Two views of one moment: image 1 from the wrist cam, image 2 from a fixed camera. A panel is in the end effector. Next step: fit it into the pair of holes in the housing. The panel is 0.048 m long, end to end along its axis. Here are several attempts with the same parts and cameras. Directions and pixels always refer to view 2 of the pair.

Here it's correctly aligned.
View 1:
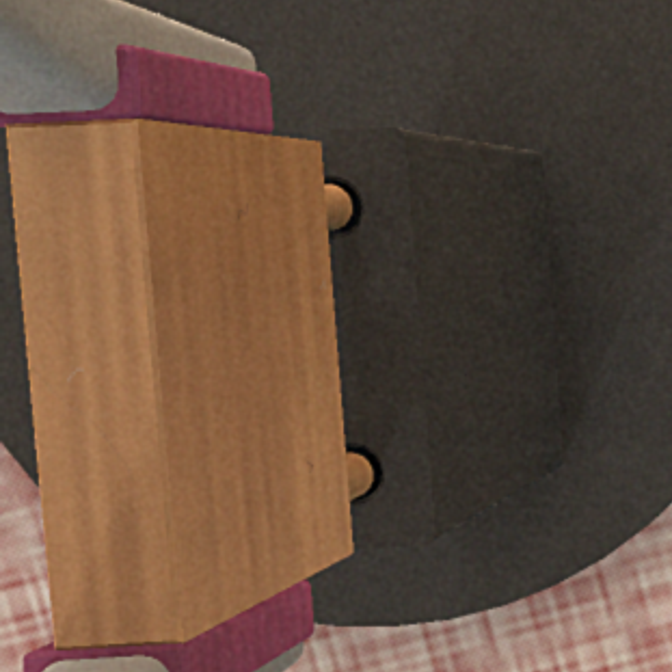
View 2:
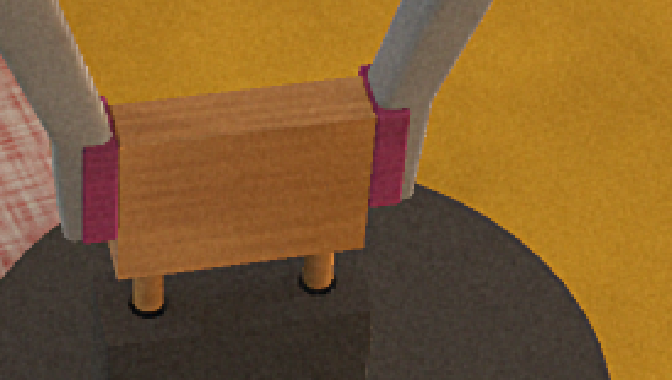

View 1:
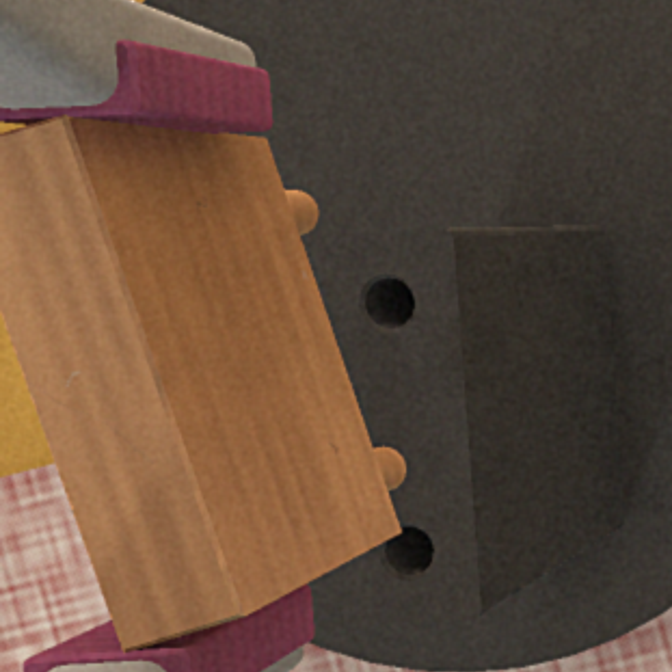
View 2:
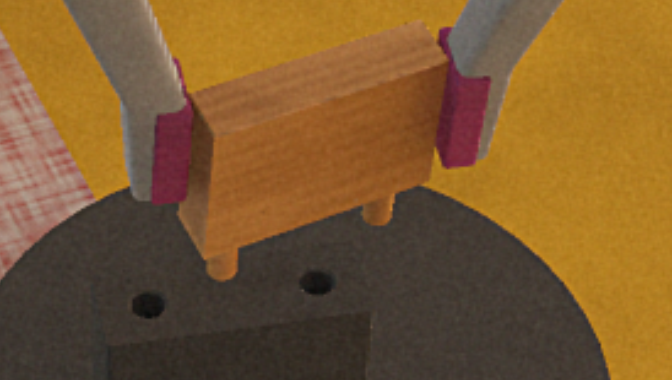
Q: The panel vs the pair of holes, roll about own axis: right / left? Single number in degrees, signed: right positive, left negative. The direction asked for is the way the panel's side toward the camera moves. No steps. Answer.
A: 14
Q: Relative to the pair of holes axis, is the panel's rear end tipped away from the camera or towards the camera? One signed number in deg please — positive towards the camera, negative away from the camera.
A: 6
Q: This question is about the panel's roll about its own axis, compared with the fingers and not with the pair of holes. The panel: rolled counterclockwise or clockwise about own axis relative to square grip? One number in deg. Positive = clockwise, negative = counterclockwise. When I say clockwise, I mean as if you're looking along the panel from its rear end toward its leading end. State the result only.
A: -14

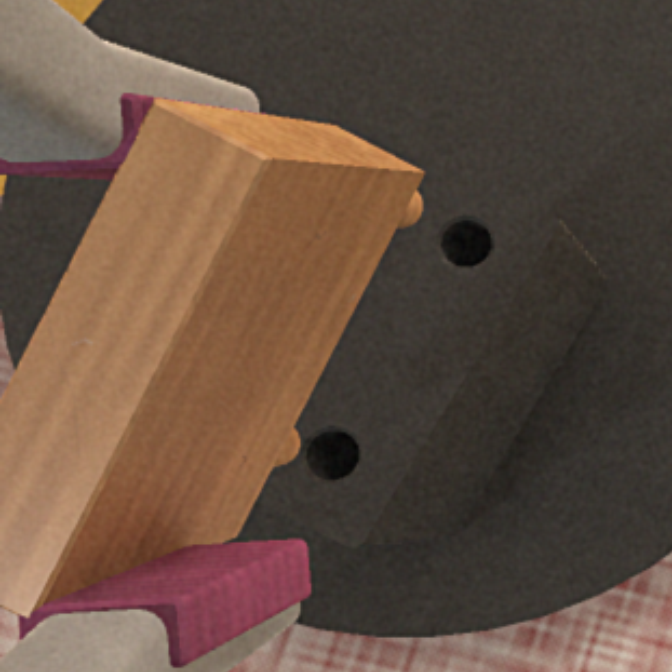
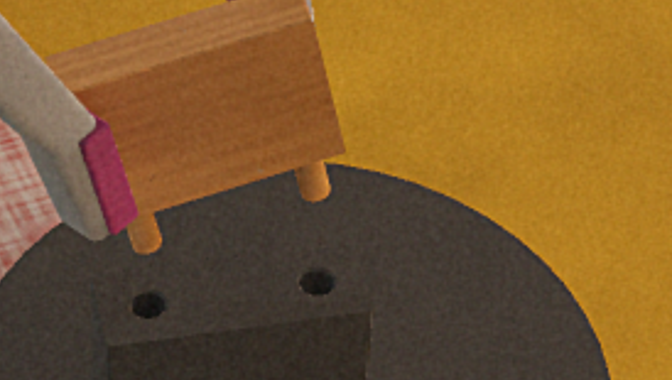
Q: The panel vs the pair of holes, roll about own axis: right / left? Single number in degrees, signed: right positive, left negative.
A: 1
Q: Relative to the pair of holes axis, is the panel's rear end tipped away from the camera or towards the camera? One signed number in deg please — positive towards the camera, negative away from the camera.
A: 2
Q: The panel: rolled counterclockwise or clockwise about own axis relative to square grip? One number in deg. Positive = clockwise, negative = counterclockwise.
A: 31

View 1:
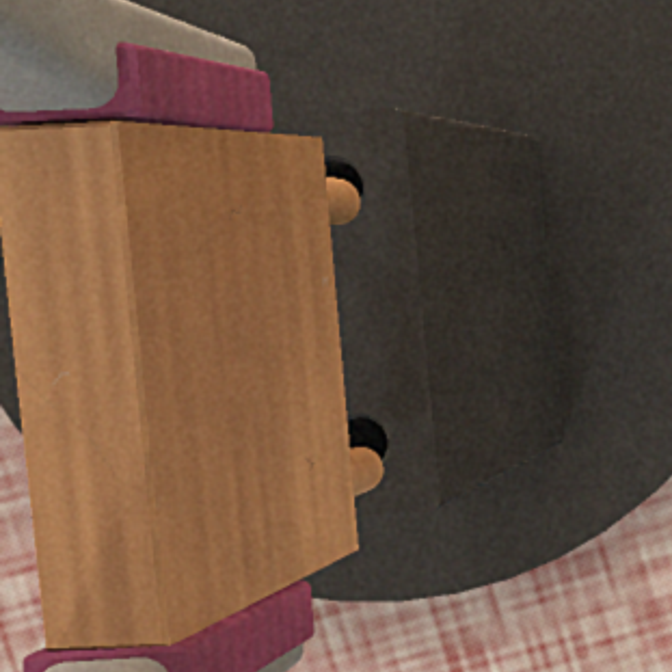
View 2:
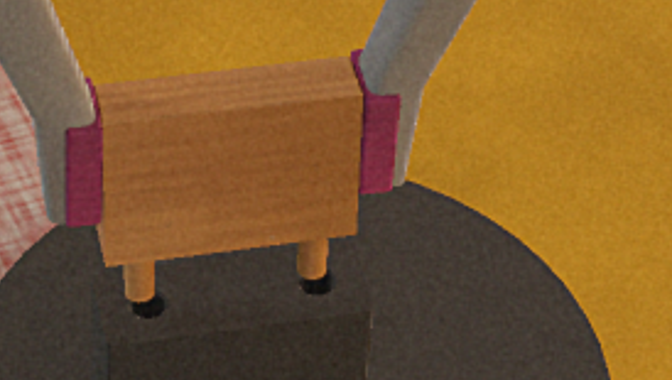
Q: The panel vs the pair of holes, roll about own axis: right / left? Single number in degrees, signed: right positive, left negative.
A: -1
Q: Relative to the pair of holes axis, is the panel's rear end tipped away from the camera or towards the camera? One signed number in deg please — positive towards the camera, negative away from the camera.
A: -3
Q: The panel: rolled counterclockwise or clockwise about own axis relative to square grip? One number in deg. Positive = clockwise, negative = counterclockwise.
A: 0

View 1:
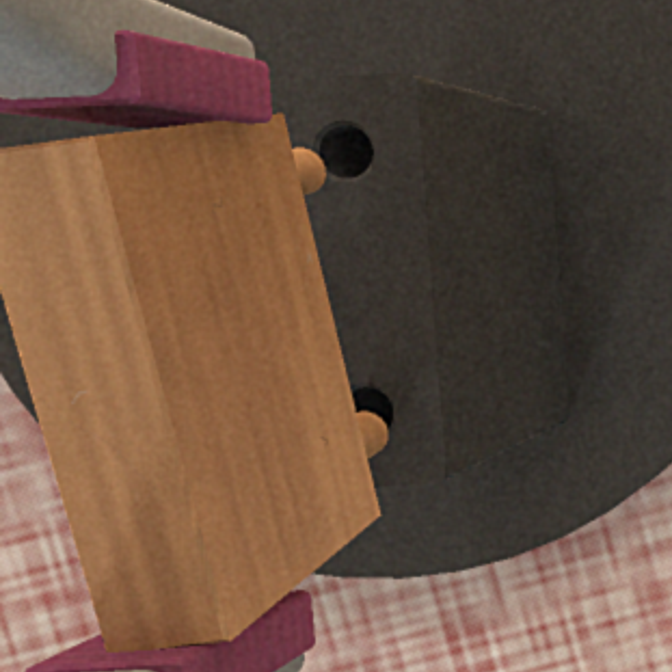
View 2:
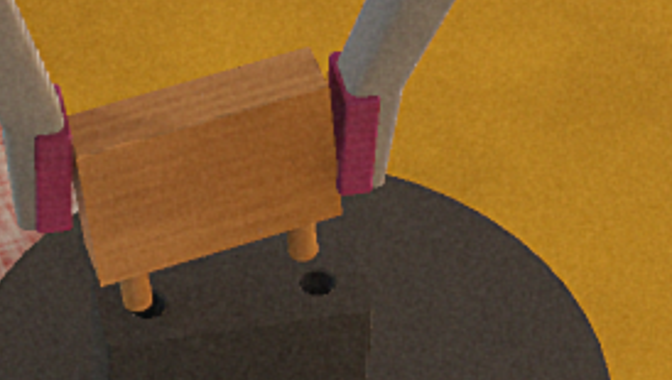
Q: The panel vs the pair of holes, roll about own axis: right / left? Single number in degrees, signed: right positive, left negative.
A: 5
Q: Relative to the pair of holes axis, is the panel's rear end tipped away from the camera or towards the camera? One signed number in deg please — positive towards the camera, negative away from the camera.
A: 2
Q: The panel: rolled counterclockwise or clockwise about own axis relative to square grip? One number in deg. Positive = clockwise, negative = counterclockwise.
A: -5
